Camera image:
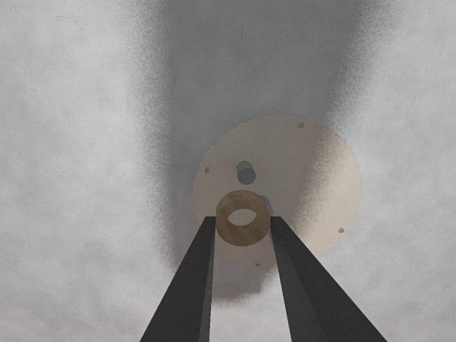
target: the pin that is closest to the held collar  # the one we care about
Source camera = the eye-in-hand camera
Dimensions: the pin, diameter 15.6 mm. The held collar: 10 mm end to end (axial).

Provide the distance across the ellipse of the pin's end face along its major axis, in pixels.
18 px
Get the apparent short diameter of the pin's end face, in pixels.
17 px
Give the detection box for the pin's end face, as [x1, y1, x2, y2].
[237, 167, 255, 185]
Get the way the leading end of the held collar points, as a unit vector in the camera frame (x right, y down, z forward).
[-0.03, -0.33, 0.94]
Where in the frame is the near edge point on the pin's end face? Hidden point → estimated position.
[245, 167]
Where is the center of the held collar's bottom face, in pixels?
[241, 212]
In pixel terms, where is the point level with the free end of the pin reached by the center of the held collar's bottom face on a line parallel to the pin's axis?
[236, 174]
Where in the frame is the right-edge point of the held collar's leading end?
[266, 207]
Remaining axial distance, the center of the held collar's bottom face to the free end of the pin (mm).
Unclear at this size: probably 52 to 71 mm. A closer look would settle it.
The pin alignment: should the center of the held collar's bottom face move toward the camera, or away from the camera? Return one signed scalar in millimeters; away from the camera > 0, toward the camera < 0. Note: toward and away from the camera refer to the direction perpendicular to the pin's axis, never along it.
+3.8
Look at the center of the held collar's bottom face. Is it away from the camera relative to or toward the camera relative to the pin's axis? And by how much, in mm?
toward, 3.8 mm
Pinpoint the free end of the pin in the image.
[246, 176]
